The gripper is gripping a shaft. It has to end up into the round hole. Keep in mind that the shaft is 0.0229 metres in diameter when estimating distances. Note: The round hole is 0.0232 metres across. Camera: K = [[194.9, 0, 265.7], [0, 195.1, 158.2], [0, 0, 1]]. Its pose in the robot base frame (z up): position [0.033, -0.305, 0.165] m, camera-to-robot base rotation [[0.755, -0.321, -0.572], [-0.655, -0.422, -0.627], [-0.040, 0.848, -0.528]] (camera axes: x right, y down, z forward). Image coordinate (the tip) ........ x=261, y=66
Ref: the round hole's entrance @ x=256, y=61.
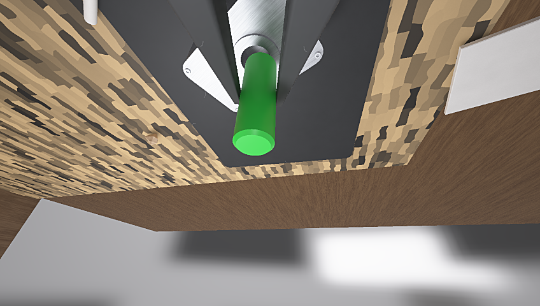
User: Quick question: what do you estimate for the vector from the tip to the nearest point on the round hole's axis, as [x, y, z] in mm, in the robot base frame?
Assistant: [-3.2, 2.6, 0.0]
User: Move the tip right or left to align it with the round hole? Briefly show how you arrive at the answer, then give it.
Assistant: Tip at x=261, y=66, round hole at x=256, y=61
Gap along the axis ≈ 6.4 mm
Pushed straight in, it lands at x=261, y=61
Its miss has a component of 5.5 px right
Scale that way ≈ 1.34 px/mm
Offset = 5.5 / 1.34 = 4.1 mm
=> left
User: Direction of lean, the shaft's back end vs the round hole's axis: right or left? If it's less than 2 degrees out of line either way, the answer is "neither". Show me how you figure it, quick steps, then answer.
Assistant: Tip at x=261, y=66
50 mm back along its center line: x=256, y=116
If it were straight, that would be at x=256, y=116
The difference has a component of 0.3 px left
At about 1.68 px/mm, that's 0.3 / 1.68 = 0.2 mm
Its back end leans asin(0.2 / 50) = 0° that way
=> neither
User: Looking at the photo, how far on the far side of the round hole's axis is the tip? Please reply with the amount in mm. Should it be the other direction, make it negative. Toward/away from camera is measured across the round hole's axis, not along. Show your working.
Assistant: Tip at x=261, y=66, round hole at x=256, y=61
Gap along the axis ≈ 6.4 mm
Pushed straight in, it lands at x=261, y=61
Its miss has a component of 0.8 px toward the camera
Scale that way ≈ 1.26 px/mm
Offset = 0.8 / 1.26 = 0.6 mm
=> -0.6
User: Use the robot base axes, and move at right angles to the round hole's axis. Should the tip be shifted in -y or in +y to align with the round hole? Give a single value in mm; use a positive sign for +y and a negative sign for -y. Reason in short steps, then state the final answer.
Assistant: Move right ≈ -4.1 mm, along [0.66, -0.75, 0.00]
Move away from the camera ≈ 0.7 mm, along [-0.75, -0.66, 0.00]
y: -4.1 × -0.75 + 0.7 × -0.66 = 2.6 mm
=> 2.6
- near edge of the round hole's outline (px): x=257, y=45
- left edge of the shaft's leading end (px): x=248, y=64
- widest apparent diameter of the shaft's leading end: 26 px
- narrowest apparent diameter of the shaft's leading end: 24 px
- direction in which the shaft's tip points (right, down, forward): [0.04, -0.85, 0.53]
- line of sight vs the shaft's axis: 33 degrees
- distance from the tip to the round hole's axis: 4.2 mm
